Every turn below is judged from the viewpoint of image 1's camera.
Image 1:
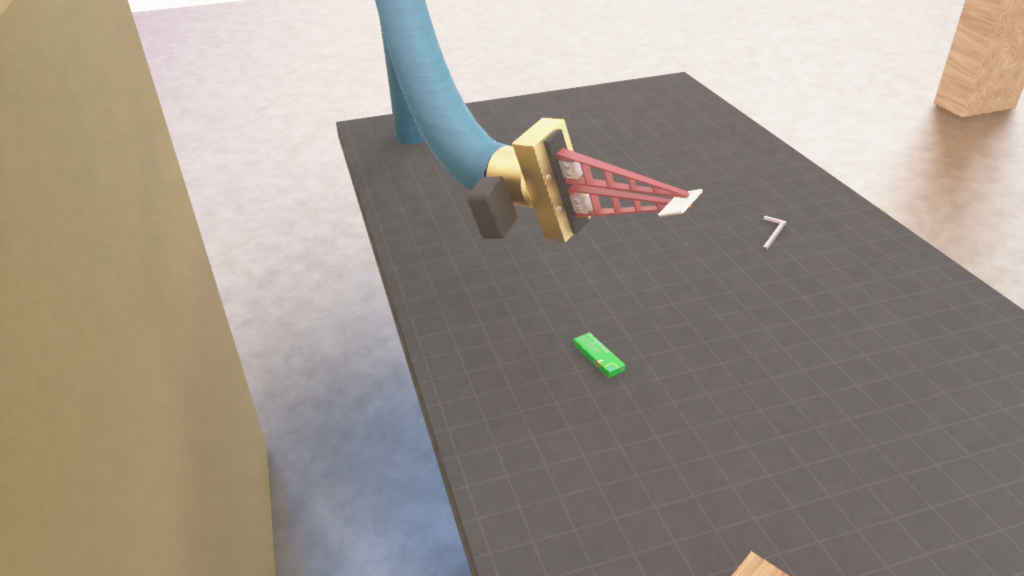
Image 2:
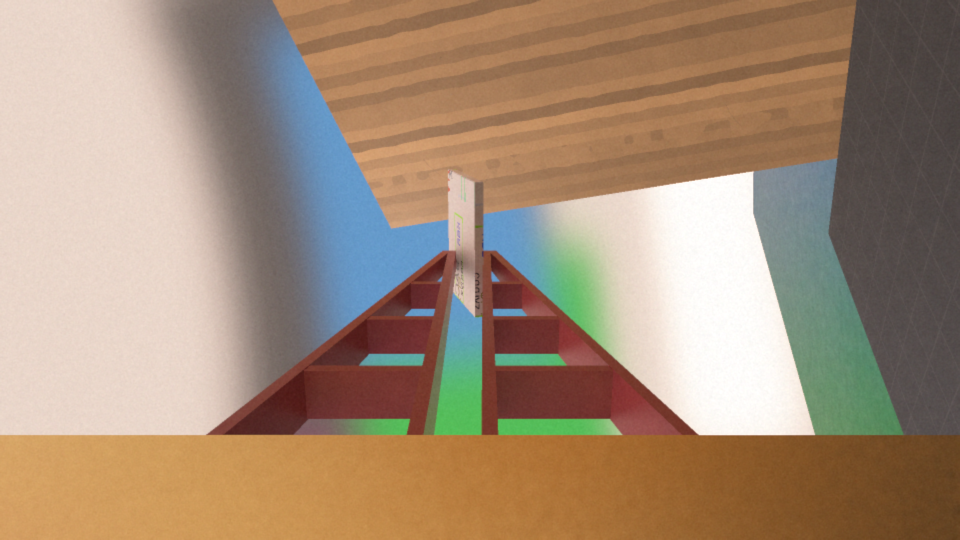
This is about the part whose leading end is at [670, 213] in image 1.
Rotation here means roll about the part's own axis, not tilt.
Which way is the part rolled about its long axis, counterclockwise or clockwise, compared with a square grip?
Counterclockwise
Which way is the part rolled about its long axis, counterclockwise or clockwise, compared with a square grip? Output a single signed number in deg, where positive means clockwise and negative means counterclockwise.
-17
